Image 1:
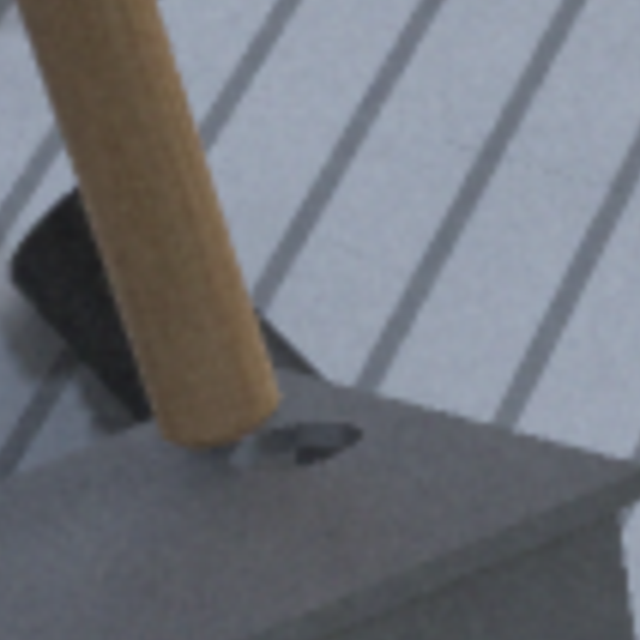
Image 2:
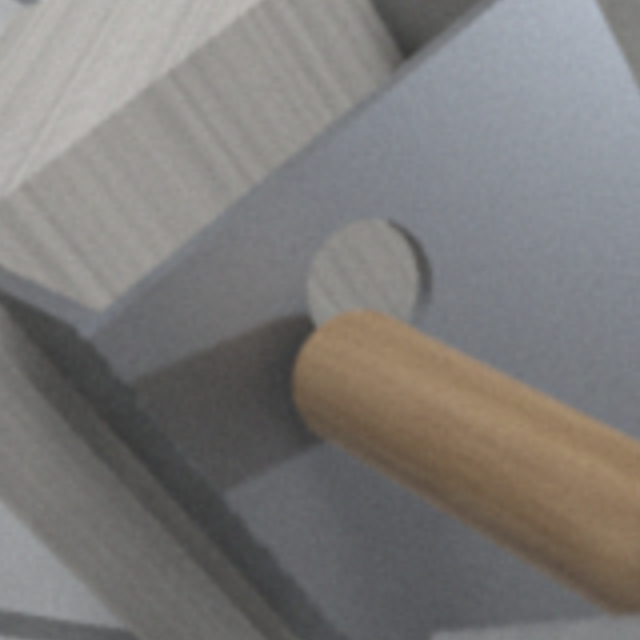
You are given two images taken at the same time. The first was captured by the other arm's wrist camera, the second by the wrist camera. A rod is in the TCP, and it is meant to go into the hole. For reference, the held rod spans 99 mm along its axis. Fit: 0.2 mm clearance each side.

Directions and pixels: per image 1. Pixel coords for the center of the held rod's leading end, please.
(224, 427)
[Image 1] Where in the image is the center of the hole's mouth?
(295, 445)
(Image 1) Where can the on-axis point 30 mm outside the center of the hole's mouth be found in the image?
(251, 226)
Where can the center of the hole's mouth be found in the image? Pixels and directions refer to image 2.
(372, 289)
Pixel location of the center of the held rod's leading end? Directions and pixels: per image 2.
(347, 372)
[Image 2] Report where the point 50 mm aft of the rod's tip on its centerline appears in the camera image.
(614, 521)
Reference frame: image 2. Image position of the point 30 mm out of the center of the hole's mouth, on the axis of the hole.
(514, 338)
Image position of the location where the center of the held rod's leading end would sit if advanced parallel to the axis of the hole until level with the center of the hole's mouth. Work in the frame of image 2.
(337, 367)
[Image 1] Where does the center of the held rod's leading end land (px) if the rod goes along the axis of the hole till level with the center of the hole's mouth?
(227, 445)
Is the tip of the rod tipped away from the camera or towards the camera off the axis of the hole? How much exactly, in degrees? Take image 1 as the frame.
away, 1 deg
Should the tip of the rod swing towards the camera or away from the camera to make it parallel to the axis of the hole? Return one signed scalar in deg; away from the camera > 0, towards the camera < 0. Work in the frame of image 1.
-1
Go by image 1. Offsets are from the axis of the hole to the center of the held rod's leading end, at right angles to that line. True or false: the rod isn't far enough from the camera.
False
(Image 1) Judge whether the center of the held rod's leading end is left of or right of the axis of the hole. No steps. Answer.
left
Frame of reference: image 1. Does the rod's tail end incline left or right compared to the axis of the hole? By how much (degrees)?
left, 6 deg
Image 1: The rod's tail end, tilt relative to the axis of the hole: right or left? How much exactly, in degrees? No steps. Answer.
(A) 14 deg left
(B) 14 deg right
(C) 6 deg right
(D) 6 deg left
D
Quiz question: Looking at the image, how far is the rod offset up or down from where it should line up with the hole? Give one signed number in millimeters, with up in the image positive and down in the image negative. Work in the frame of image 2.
-10.2 mm
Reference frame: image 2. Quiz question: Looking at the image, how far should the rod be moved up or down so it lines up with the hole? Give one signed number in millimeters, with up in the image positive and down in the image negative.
+10.2 mm
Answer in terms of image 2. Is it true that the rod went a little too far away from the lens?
No
